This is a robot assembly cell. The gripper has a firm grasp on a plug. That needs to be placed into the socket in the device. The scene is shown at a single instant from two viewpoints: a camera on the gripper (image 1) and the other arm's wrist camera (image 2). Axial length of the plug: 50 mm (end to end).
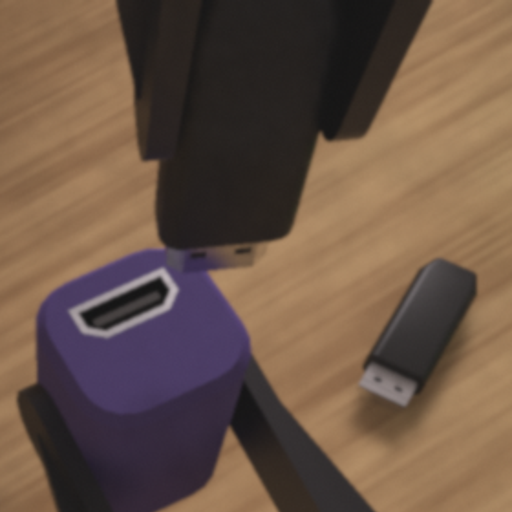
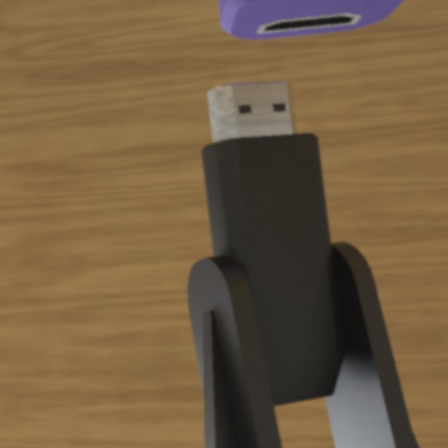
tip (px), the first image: x=215, y=258
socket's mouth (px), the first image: x=127, y=306
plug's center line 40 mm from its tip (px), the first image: x=256, y=35
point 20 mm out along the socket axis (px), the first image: x=136, y=220
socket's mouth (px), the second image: x=309, y=22
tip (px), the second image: x=252, y=85
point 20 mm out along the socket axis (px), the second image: x=319, y=141
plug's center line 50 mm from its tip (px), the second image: x=289, y=396
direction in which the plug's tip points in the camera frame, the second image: [-0.11, -0.99, 0.05]
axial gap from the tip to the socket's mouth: 10.6 mm
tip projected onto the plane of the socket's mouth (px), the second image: x=246, y=21
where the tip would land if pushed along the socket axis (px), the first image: x=205, y=301

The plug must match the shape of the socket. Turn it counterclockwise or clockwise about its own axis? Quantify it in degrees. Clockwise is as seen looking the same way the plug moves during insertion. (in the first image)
counterclockwise, 23.3°

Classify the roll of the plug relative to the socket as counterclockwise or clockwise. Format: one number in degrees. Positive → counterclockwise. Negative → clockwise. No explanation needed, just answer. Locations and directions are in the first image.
-23.3

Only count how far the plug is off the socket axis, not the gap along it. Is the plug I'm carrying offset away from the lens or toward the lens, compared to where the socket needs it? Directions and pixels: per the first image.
It's offset away from the lens.

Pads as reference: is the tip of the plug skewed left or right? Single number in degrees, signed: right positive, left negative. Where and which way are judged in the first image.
0.0

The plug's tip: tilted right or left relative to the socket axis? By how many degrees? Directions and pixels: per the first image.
right, 1.4°

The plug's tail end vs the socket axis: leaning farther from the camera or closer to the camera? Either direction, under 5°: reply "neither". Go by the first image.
neither

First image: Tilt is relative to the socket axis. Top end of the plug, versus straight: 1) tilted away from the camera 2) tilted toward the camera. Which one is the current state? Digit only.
2

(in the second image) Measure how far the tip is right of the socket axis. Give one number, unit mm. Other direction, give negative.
-9.9

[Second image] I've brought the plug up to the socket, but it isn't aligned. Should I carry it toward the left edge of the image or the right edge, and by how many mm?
The right edge, 9.9 mm
